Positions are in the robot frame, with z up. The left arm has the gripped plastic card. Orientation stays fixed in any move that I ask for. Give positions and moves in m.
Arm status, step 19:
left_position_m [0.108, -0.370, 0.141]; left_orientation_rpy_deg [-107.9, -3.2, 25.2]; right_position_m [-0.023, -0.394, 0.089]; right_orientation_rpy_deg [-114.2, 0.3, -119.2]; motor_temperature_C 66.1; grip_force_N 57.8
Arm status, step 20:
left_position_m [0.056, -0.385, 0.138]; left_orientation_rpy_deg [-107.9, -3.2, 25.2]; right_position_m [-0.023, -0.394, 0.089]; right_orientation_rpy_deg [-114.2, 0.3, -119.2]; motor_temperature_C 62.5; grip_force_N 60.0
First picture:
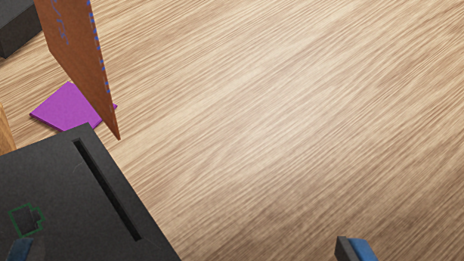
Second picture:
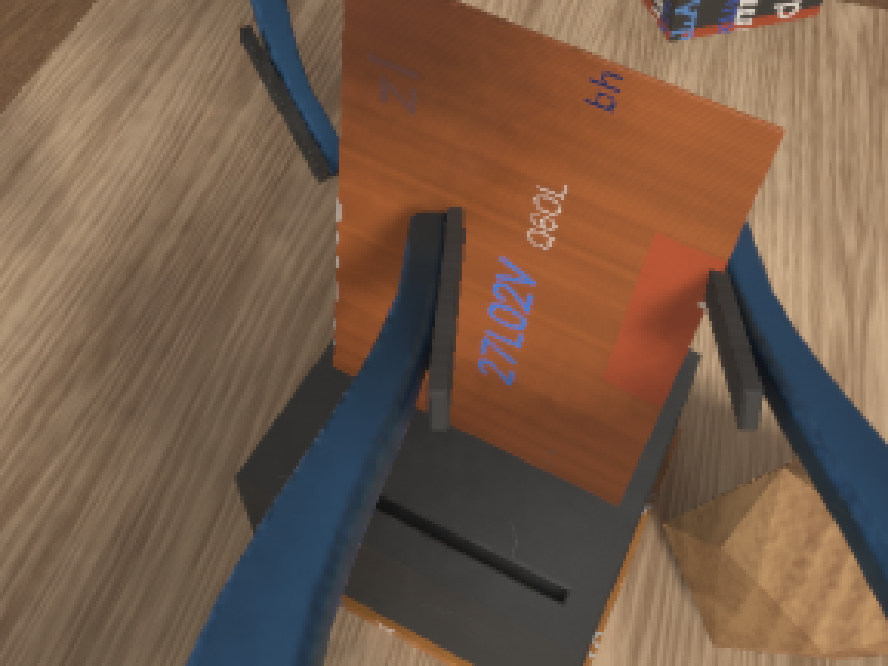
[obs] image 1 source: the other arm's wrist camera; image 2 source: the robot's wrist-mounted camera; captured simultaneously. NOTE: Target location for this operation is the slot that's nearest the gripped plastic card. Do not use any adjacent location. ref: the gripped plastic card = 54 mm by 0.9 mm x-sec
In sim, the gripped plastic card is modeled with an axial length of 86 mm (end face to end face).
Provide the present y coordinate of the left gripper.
-0.385
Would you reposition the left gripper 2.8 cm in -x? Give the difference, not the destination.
[-0.028, 0.000, 0.000]
